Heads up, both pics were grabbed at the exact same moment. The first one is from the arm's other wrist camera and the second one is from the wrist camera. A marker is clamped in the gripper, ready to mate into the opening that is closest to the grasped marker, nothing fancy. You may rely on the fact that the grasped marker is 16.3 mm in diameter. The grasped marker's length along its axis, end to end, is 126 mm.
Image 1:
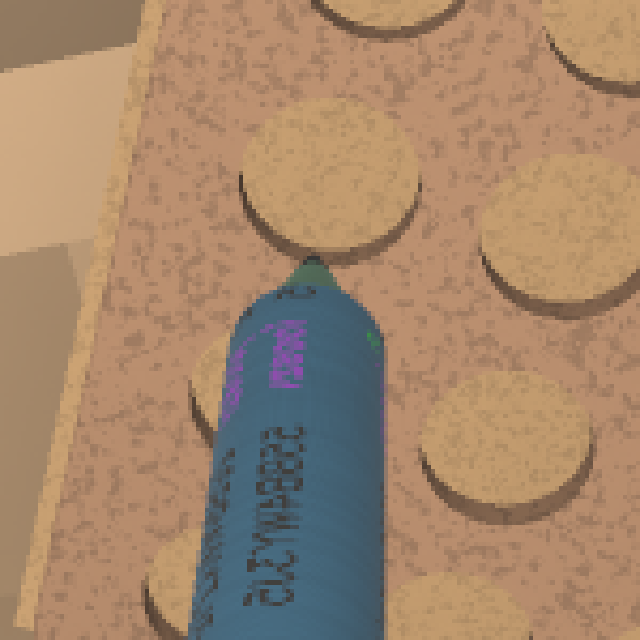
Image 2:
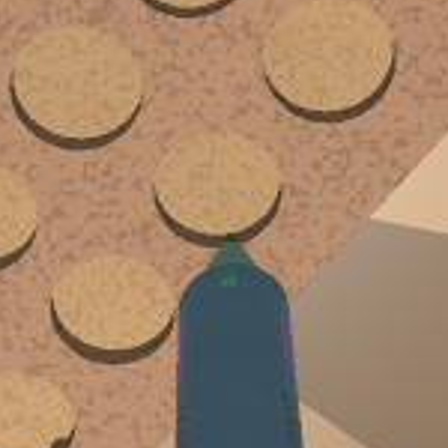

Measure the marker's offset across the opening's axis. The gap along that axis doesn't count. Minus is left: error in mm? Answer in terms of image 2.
1.9 mm

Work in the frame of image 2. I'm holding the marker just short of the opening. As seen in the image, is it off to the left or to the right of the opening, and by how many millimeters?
To the right, 1.9 mm

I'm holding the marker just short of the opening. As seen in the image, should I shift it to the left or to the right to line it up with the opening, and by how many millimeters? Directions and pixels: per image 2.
To the left, 1.9 mm
